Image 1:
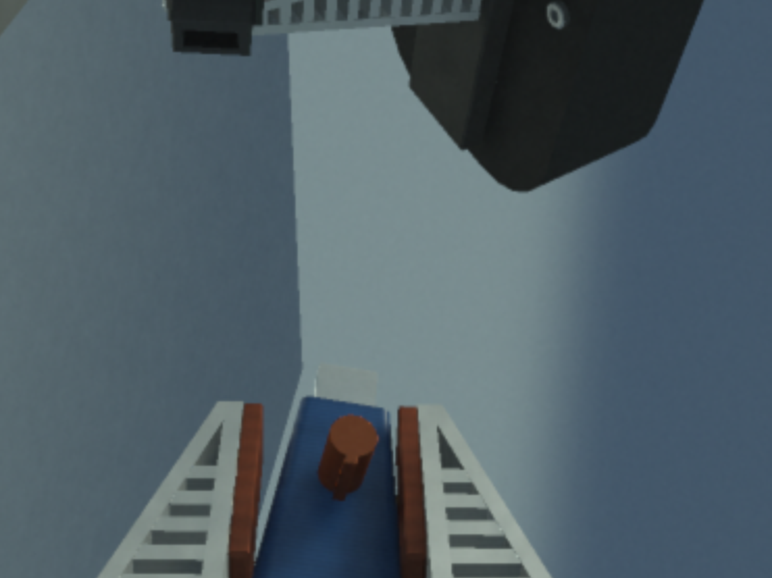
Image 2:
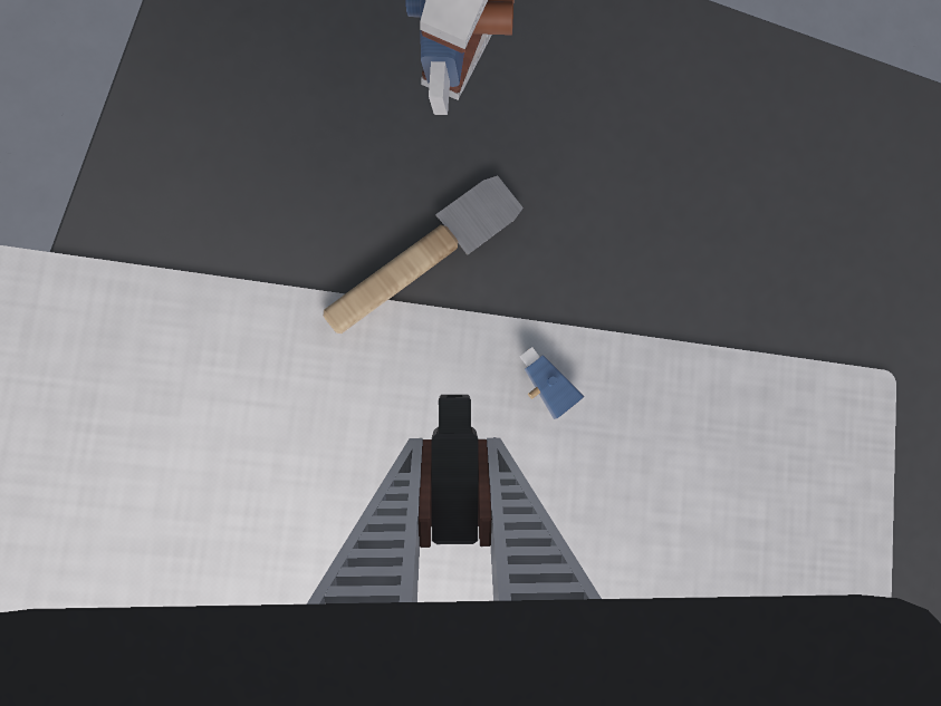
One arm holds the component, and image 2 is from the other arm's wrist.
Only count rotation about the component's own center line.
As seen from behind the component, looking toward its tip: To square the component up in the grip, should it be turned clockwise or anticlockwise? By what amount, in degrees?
anticlockwise, 9°
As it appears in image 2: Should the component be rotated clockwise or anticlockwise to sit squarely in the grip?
clockwise
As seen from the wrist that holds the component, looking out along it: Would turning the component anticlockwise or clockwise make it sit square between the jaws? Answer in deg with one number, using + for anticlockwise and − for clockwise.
9
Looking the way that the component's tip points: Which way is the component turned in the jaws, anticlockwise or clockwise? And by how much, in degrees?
clockwise, 9°
